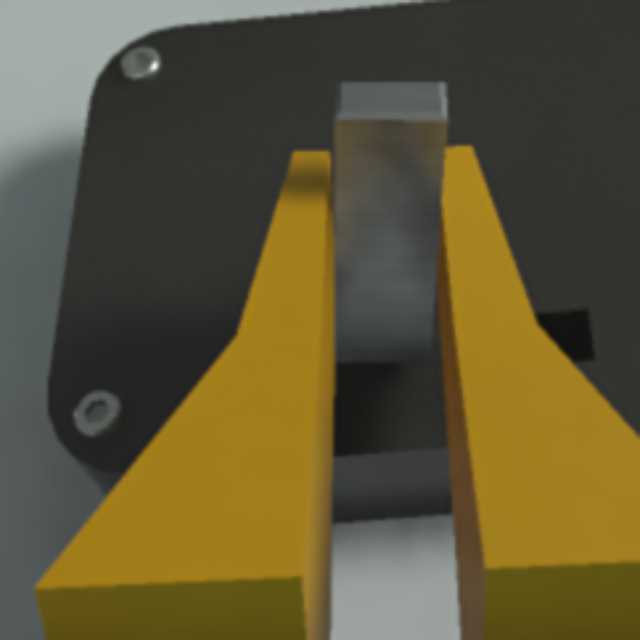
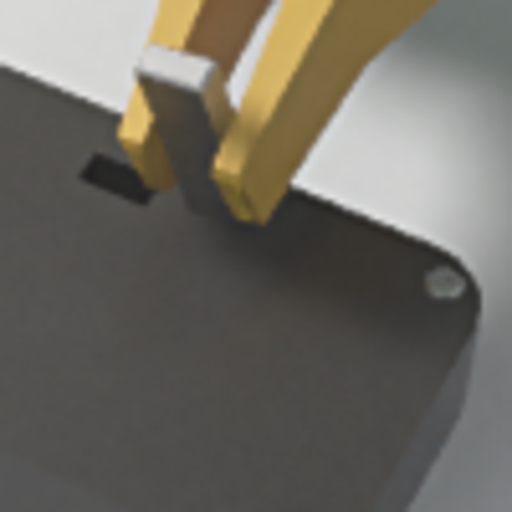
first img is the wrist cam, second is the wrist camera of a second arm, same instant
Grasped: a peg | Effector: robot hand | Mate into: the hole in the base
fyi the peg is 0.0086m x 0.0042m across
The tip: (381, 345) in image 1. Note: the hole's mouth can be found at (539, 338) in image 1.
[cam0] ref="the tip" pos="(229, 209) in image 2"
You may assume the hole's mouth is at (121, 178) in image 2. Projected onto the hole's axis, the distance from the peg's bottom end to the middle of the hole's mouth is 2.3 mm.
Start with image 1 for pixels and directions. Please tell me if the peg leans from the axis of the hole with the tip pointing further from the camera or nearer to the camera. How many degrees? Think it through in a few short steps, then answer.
Tip at (381, 345)
30 mm back along its center line: (391, 100)
If it were straight, that would be at (328, 170)
The difference has a component of 64.6 px further from the camera
At about 11.11 px/mm, that's 64.6 / 11.11 = 5.8 mm
Its top leans asin(5.8 / 30) = 11° that way, so its tip points nearer to the camera
So: nearer, 11°
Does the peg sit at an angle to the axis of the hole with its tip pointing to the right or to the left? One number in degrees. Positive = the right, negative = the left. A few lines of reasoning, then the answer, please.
Tip at (381, 345)
30 mm back along its center line: (391, 100)
If it were straight, that would be at (328, 170)
The difference has a component of 72.0 px to the right
At about 13.32 px/mm, that's 72.0 / 13.32 = 5.4 mm
Its top leans asin(5.4 / 30) = 10° that way, so its tip points to the left
So: -10
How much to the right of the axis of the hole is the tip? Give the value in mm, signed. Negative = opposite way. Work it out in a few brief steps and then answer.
Tip at (381, 345), hole at (539, 338)
Gap along the axis ≈ 2.3 mm
Pushed straight in, it lands at (384, 356)
Its miss has a component of 155.4 px to the left
Scale that way ≈ 10.88 px/mm
Offset = 155.4 / 10.88 = 14.3 mm
So: -14.3
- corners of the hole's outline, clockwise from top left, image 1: (487, 317), (586, 308), (593, 359), (491, 367)
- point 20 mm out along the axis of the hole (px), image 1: (530, 230)
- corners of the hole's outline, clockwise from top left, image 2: (97, 151), (164, 179), (145, 207), (78, 178)
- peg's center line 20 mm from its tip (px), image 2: (194, 116)
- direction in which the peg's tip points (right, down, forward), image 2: [0.28, 0.60, 0.75]
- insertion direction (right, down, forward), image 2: [0.03, 0.70, 0.71]
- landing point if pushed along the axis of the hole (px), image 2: (228, 221)
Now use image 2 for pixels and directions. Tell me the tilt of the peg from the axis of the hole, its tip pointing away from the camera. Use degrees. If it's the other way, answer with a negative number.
7
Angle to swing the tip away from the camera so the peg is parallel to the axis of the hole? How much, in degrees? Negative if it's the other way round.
-7
